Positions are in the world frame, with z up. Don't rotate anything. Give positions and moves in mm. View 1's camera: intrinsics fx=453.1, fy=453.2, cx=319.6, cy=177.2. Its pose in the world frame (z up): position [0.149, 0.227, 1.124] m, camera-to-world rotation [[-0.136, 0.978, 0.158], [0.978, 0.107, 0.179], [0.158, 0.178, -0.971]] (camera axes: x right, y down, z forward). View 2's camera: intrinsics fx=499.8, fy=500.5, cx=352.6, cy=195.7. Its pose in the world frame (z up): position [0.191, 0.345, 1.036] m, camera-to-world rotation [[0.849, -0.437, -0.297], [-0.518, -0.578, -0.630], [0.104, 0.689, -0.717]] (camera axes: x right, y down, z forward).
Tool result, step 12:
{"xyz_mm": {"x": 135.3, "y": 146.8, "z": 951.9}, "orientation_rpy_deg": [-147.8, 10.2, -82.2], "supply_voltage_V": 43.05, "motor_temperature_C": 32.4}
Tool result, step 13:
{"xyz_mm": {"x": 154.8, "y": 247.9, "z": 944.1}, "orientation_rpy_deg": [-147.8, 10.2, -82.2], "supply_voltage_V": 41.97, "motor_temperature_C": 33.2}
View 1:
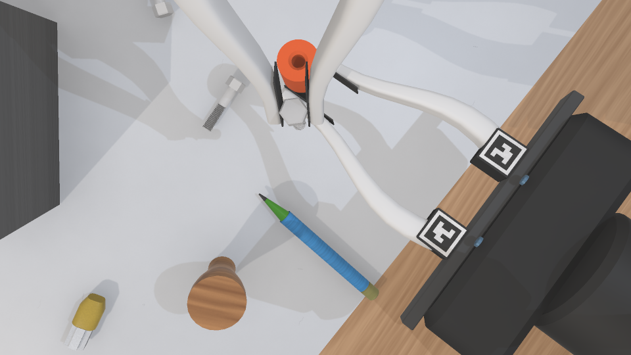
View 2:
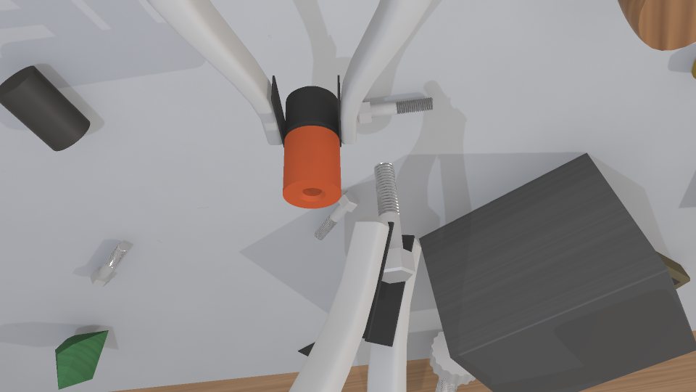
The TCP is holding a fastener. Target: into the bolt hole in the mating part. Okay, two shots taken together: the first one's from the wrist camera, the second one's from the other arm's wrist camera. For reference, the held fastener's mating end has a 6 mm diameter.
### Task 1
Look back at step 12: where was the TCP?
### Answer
{"x": 135.3, "y": 146.8, "z": 951.9}

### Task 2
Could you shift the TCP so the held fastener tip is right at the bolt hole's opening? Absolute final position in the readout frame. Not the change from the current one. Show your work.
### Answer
Now at {"x": 154.8, "y": 247.9, "z": 944.1}
Move by {"x": -27.6, "y": -3.3, "z": -8.3}
x: 154.8 - 27.6 = 127.2
y: 247.9 - 3.3 = 244.6
z: 944.1 - 8.3 = 935.8
=> {"x": 127.2, "y": 244.6, "z": 935.8}

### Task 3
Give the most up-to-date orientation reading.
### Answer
[-147.8, 10.2, -82.2]

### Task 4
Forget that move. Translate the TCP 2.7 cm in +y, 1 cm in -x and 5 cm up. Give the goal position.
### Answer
{"x": 144.8, "y": 274.9, "z": 994.1}
